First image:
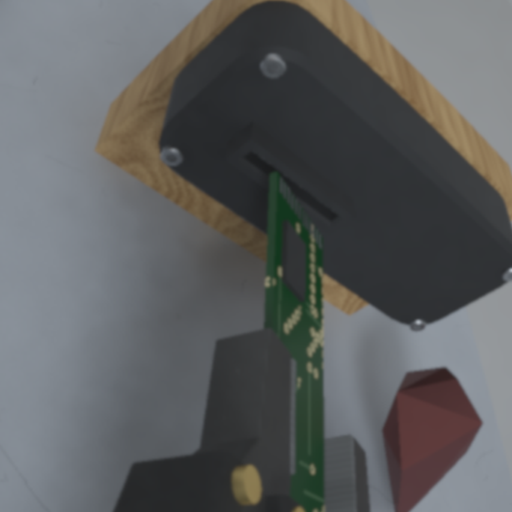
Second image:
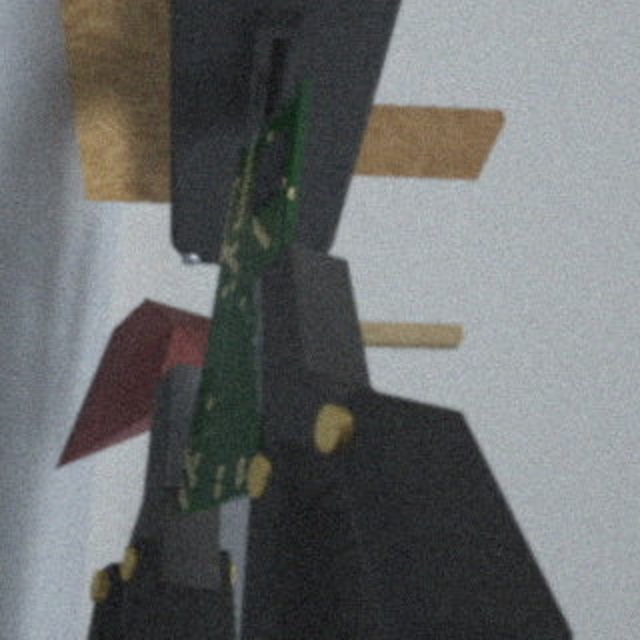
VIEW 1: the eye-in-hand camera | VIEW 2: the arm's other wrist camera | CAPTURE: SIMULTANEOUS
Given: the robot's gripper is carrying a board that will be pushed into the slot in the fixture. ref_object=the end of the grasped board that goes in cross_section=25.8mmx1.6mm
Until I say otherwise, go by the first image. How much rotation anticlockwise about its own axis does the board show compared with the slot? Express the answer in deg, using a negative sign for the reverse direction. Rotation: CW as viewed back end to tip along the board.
-23
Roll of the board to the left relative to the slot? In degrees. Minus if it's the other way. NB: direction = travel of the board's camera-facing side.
-23
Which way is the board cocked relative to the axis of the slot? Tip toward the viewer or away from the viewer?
toward
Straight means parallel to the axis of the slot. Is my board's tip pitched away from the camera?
No.
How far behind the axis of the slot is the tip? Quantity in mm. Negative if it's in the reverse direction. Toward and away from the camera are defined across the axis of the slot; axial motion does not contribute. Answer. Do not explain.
0.9
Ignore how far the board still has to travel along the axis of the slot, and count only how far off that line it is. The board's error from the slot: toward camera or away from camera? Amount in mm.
Away from camera, 0.9 mm.
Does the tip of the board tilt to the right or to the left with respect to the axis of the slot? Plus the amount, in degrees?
right, 1 deg
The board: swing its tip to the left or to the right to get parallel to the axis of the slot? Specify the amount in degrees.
left, 1 deg
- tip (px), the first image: [298, 206]
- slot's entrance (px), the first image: [293, 190]
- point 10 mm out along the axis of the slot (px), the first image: [293, 223]
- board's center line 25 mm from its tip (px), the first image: [296, 312]
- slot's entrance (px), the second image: [273, 94]
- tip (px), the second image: [273, 114]
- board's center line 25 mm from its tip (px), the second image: [257, 226]
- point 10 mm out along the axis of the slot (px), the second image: [275, 131]
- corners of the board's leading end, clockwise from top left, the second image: [303, 76], [311, 79], [247, 148], [240, 145]
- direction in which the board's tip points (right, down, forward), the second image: [0.14, -0.81, 0.57]
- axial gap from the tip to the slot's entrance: 4.2 mm
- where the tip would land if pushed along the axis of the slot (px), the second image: [272, 99]
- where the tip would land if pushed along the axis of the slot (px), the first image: [298, 193]
